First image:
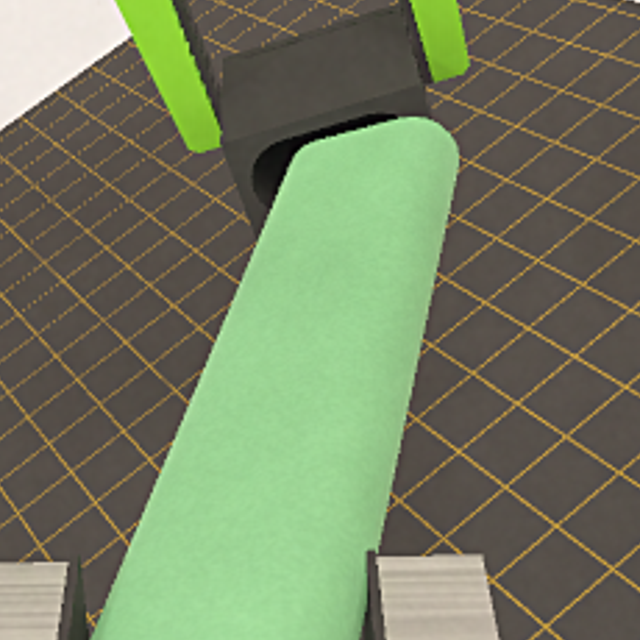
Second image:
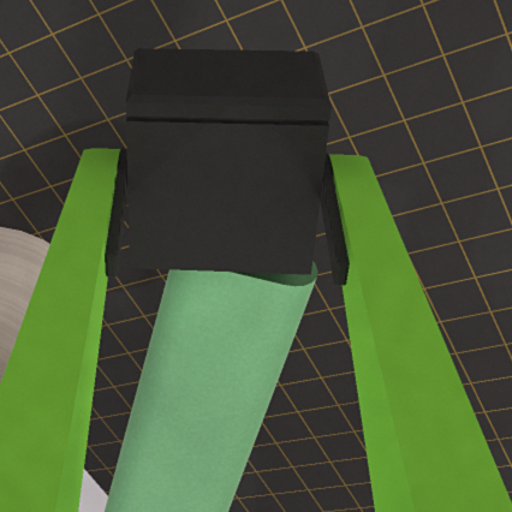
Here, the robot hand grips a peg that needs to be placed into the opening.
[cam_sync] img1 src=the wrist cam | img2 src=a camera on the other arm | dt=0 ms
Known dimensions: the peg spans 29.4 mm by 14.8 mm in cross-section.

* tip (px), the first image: (372, 168)
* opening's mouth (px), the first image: (336, 165)
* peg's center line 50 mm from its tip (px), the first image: (321, 331)
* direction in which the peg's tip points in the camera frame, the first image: [0.22, -0.51, 0.83]
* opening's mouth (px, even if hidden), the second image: (219, 238)
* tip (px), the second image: (247, 254)
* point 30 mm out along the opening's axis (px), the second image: (214, 345)
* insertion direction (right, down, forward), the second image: [-0.02, -0.84, -0.54]
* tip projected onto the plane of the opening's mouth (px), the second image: (248, 238)
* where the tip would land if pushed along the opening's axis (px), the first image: (370, 157)
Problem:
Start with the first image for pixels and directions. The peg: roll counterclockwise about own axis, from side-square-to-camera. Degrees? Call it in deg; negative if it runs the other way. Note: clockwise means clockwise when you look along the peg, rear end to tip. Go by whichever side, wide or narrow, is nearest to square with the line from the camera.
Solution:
35
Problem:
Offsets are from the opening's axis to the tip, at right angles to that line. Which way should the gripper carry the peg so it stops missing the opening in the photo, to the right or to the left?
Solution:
It should carry it to the left.
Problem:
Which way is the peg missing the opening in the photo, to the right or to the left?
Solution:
It's missing it to the right.
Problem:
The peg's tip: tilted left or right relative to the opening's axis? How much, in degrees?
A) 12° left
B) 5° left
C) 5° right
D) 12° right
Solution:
D
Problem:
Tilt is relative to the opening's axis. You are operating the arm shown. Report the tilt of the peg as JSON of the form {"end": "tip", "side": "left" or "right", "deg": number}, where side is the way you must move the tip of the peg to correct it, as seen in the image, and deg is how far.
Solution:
{"end": "tip", "side": "left", "deg": 12}
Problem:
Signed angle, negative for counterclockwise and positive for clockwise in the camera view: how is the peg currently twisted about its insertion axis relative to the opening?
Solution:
-4°
